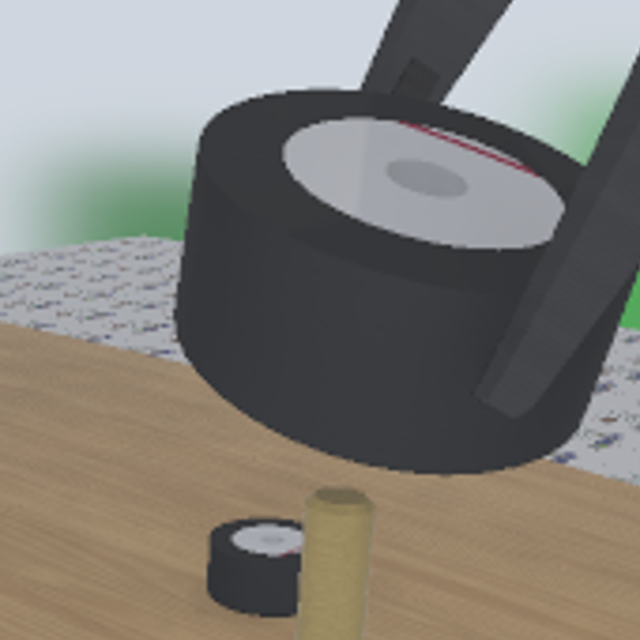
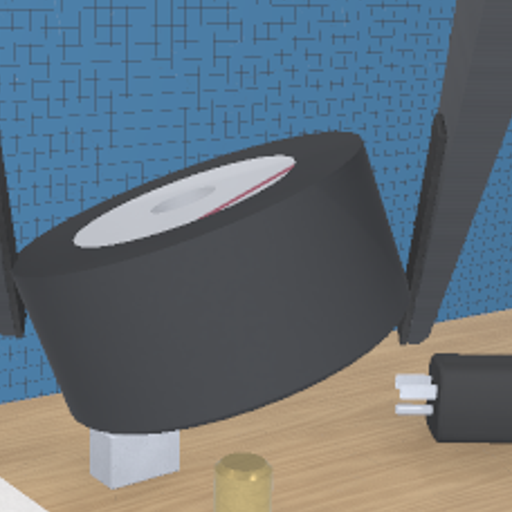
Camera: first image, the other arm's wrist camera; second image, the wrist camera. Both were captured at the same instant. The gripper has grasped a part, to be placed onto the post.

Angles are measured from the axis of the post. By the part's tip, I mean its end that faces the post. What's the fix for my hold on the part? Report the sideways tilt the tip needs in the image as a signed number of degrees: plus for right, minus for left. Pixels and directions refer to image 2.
-20°
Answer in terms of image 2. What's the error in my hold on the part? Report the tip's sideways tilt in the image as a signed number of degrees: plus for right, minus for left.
20°
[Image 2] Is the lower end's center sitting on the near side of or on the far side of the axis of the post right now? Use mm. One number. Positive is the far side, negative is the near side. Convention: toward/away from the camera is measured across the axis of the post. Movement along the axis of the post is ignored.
-3.3
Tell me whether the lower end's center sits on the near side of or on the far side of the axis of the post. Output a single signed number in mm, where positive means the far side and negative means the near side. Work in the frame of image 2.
-3.3
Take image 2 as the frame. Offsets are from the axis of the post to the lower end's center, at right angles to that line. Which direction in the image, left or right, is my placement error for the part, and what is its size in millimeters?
Left, 1.1 mm
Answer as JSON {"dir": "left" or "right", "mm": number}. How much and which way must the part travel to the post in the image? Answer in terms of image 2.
{"dir": "right", "mm": 1.1}
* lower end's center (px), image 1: (383, 347)
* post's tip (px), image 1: (340, 495)
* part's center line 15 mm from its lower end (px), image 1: (414, 226)
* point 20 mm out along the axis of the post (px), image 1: (353, 320)
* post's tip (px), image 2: (243, 461)
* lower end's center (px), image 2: (238, 349)
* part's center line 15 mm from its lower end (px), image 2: (198, 241)
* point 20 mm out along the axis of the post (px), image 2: (247, 321)
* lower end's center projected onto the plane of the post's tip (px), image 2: (235, 471)
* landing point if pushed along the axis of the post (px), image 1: (371, 497)
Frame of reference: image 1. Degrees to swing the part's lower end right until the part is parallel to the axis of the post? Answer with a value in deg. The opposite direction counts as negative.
8
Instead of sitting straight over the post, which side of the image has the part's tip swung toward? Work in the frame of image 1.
Left
